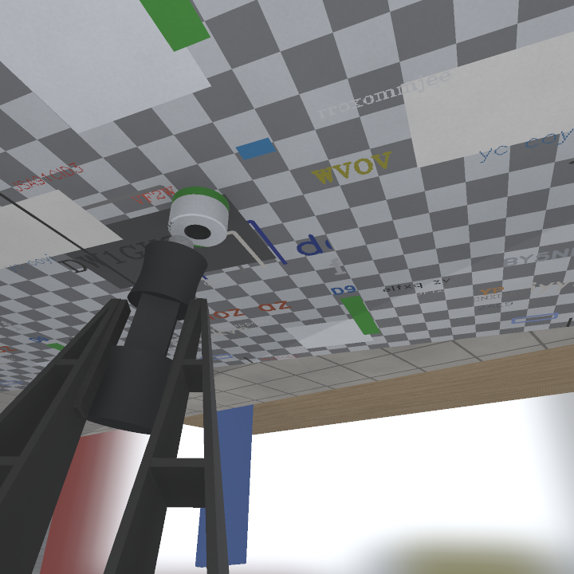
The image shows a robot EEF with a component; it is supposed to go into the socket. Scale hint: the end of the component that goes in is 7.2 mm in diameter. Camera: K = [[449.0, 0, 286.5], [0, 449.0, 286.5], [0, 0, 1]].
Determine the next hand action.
Tilt the component's back end 9° to the right and 3° toward the viewer, pivoting on its tip. Move the component 4.0 mm to the right and 2.7 mm toward the viewer. Then slide it straight in.
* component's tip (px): [181, 241]
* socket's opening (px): [197, 232]
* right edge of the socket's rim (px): [211, 234]
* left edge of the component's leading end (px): [169, 238]
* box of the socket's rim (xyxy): [184, 224, 211, 239]
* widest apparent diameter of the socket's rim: 27 px
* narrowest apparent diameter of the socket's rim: 15 px
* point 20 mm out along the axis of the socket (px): [189, 294]
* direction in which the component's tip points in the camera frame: [0.17, -0.88, 0.44]
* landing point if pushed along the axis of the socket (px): [182, 235]
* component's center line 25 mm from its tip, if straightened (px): [170, 322]
